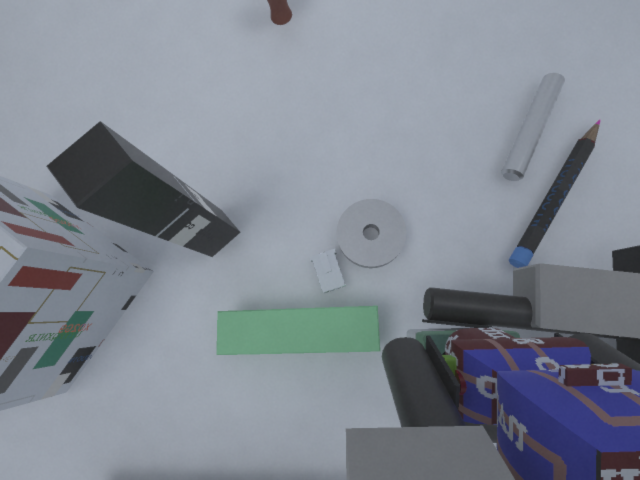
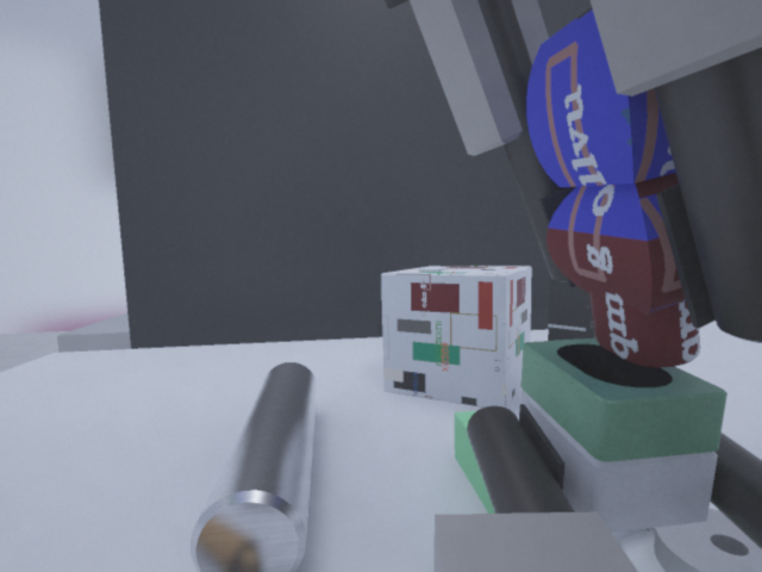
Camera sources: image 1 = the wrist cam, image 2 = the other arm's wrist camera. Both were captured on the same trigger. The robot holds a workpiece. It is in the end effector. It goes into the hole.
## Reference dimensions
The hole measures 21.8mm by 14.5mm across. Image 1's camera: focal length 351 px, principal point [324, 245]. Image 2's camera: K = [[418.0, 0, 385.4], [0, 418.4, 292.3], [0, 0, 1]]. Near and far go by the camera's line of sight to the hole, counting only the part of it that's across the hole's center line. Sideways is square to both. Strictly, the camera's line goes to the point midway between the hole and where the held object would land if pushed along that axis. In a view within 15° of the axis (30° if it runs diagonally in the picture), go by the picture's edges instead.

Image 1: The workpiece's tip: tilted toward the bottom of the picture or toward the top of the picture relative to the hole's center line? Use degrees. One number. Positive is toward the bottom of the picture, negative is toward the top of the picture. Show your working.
Tip at [477, 347]
30 mm back along its center line: [544, 398]
If it were straight, that would be at [540, 363]
The difference has a component of 32.3 px toward the bottom of the picture
At about 5.11 px/mm, that's 32.3 / 5.11 = 6.3 mm
Its back end leans asin(6.3 / 30) = 12° that way, so its tip points toward the top of the picture
Final answer: -12
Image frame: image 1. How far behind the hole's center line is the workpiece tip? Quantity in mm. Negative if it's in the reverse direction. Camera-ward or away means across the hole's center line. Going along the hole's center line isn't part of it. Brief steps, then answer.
Image 1: tip at [477, 347], hole at [475, 370]
Image 2: tip at [643, 345], hole at [609, 362]
Let g be the gap along the axis, d the offset away from image 1's camera, and s the offset downward in image 1
s ≈ -6.2 mm
In image 1 it looks -1.3 mm out along the axis: 0.4 g + 0.91 d + 0.06 s = -1.3
In image 2 it looks 4.0 mm out along the axis: 0.94 g - 0.31 d - 0.1 s = 4.0
Solving: g = 2.8 mm, d = -2.3 mm
Final answer: -2.3
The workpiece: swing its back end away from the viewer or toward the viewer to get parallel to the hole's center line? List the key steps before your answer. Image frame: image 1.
Tip at [477, 347]
30 mm back along its center line: [544, 398]
If it were straight, that would be at [540, 363]
The difference has a component of 14.0 px away from the viewer
At about 5.2 px/mm, that's 14.0 / 5.2 = 2.7 mm
Its back end leans asin(2.7 / 30) = 5° that way, so its tip points toward the viewer
Final answer: toward
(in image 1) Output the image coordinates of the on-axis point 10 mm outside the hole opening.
[491, 376]
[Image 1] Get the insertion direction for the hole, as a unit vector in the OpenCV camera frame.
[0.01, 0.18, 0.98]
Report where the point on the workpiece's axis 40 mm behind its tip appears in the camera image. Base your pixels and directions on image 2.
[621, 120]
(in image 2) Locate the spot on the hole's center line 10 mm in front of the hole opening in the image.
[614, 310]
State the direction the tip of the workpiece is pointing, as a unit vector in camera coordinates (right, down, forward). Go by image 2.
[0.24, 0.94, 0.24]
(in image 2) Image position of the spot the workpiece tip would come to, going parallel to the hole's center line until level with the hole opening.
[642, 360]
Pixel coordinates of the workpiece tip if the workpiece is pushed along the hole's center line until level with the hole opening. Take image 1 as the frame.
[473, 346]
